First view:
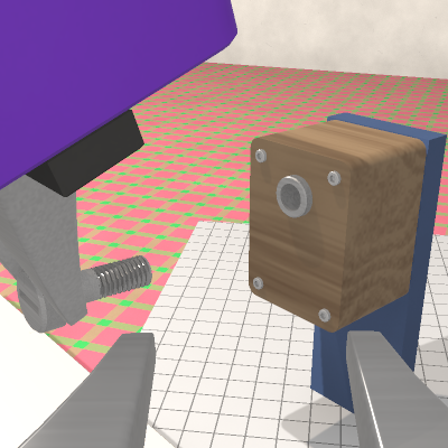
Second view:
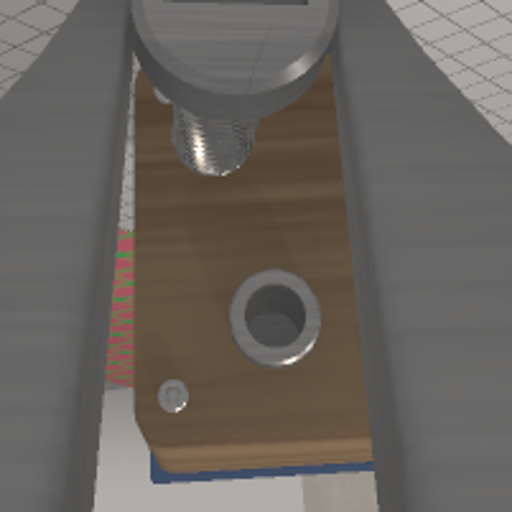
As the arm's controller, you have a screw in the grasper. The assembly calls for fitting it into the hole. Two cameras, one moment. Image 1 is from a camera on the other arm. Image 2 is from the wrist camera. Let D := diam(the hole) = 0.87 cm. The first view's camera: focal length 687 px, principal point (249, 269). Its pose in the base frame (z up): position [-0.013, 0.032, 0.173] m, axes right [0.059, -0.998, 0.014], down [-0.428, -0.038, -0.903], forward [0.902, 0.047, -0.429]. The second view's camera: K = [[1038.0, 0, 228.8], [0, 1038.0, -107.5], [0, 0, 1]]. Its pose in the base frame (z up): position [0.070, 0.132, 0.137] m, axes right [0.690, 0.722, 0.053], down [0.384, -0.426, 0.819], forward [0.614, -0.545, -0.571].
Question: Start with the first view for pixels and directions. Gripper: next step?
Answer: Swing the screw's tail end 3° down in the image and 3° closer to the camera, pivoting on its tip. Move the screw 6.3 mm up in the image and 5.3 mm farther from the camera. Then slide it straight in.
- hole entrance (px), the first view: (290, 197)
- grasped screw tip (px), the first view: (144, 270)
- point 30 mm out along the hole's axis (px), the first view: (216, 221)
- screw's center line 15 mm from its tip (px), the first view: (89, 285)
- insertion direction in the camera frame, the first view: [0.73, -0.28, 0.62]
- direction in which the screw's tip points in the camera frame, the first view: [0.78, -0.23, 0.59]
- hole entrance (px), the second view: (275, 315)
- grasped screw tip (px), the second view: (212, 137)
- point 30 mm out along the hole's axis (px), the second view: (282, 255)
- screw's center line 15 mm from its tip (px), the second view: (222, 74)
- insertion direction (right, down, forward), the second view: [0.01, 0.57, 0.82]
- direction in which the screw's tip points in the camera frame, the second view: [-0.07, 0.55, 0.83]
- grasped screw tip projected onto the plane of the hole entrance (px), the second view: (220, 296)
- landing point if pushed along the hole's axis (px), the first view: (308, 213)
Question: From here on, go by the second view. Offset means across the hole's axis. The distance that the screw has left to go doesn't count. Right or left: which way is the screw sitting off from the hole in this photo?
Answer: left
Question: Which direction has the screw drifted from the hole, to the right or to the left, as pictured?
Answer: It has drifted to the left.
